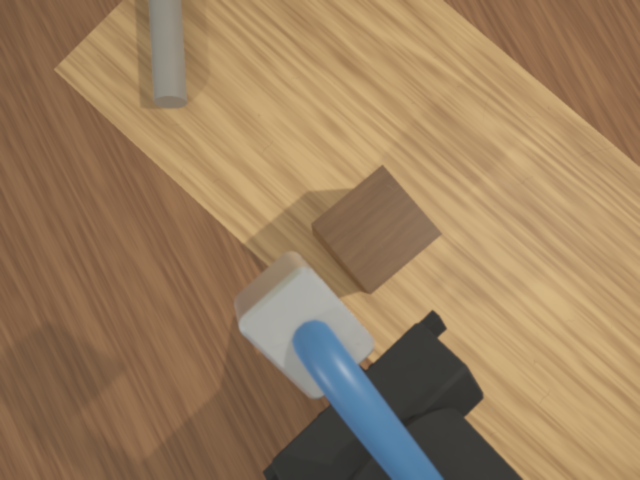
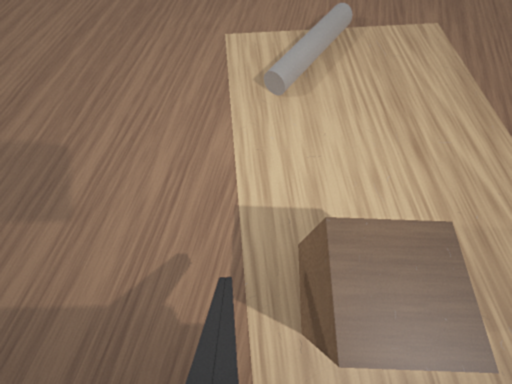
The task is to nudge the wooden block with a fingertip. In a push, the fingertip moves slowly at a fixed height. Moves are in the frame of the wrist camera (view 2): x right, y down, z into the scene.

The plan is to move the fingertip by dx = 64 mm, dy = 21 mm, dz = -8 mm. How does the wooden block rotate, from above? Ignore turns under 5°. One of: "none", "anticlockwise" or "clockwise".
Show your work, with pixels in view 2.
The push goes from [226, 280] to [363, 333].
In view 2, it goes mostly right.
The center of mass is at [364, 287]. Projected to the push's height, it's at [375, 286].
The push's line passes below the center of mass.
Pushing right, below the center of mass, turns it counterclockwise.
Answer: anticlockwise
